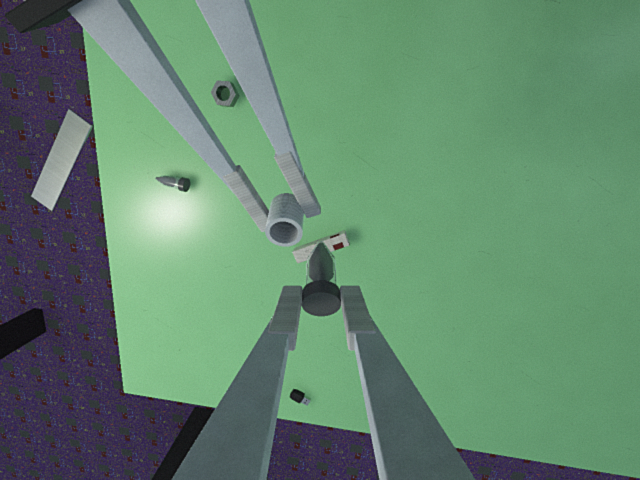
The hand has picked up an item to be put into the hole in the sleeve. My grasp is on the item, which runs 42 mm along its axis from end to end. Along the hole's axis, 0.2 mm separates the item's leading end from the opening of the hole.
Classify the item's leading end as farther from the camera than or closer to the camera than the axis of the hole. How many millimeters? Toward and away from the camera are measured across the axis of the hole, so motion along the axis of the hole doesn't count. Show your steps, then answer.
Tip at (320, 243), hole at (283, 232)
Gap along the axis ≈ 0.2 mm
Pushed straight in, it lands at (320, 243)
Its miss has a component of 8.3 px farther from the camera
Scale that way ≈ 1.36 px/mm
Offset = 8.3 / 1.36 = 6.1 mm
=> 6.1 mm farther
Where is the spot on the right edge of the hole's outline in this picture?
(298, 233)
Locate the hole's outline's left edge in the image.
(269, 231)
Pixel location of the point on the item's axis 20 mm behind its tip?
(321, 269)
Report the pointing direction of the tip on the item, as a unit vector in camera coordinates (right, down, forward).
[0.01, -0.65, 0.76]
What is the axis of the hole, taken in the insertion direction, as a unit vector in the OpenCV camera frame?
[0.00, -0.65, 0.76]
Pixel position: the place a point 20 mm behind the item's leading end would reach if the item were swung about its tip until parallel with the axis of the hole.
(321, 269)
